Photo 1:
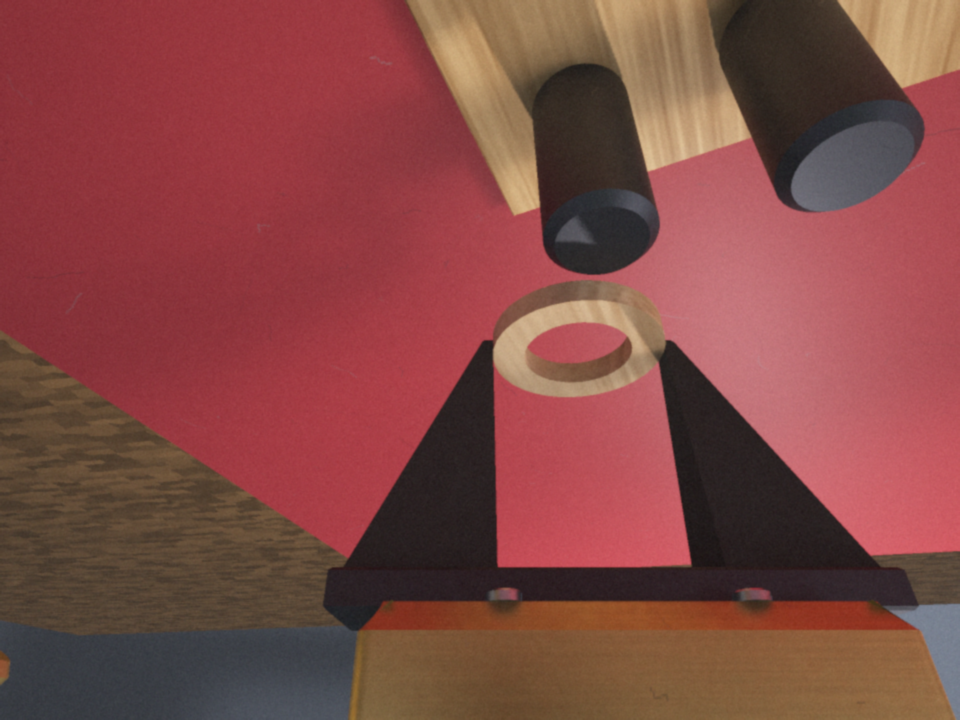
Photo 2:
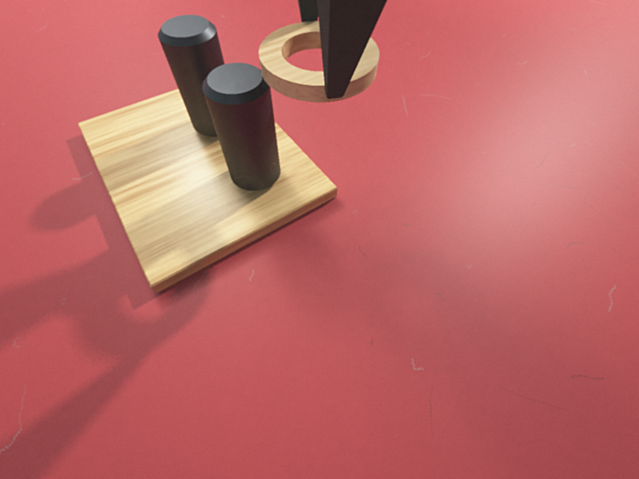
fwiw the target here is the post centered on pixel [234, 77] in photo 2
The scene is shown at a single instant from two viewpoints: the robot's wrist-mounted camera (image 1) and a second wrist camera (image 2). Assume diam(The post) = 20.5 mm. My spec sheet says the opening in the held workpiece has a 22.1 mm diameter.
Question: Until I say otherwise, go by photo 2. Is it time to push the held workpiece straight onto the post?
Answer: Not yet. Shift the held workpiece 25.6 mm left and 0.6 mm to the near side. Then slide it straight on.

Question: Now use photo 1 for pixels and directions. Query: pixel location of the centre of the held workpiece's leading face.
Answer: (575, 334)

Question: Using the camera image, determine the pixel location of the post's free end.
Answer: (601, 243)

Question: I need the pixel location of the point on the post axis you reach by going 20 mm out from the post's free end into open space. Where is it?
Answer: (617, 335)

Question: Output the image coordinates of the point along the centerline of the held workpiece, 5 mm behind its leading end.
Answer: (577, 354)

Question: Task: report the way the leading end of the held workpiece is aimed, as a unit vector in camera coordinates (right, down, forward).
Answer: [0.00, -0.83, 0.56]

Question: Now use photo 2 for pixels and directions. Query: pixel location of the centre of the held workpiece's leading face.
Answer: (318, 67)

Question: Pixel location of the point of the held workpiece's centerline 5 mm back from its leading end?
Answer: (319, 50)

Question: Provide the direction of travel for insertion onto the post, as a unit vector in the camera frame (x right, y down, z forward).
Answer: [-0.01, 0.53, 0.85]

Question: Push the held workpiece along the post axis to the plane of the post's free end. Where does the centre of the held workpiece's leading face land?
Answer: (318, 71)

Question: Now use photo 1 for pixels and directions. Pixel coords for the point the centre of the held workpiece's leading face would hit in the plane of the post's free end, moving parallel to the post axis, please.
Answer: (574, 330)
